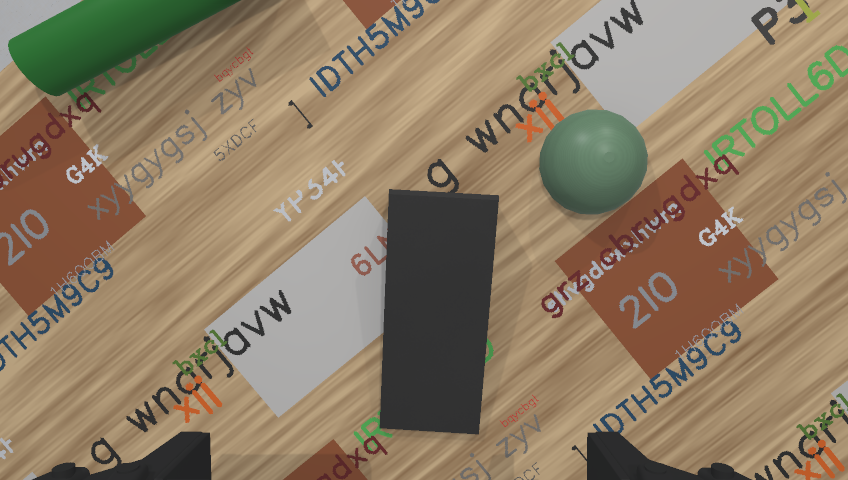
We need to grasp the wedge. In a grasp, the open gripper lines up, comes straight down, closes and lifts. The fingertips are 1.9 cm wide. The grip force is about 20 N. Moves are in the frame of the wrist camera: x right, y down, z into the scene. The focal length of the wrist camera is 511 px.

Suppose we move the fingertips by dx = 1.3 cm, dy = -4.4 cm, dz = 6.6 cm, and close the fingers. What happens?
The fingers miss it, and close on air.

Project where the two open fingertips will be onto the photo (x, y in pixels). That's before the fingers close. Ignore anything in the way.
(309, 288) and (567, 287)

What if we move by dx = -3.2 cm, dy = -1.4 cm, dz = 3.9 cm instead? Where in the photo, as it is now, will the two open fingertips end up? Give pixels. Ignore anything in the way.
(168, 377) and (462, 377)

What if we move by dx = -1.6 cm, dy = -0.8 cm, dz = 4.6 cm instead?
(220, 390) and (503, 389)

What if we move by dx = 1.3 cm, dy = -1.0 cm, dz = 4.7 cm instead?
(298, 383) and (582, 382)

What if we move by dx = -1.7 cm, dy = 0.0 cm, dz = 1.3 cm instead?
(174, 447) and (518, 447)

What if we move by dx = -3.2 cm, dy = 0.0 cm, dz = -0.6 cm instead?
(84, 475) and (475, 475)
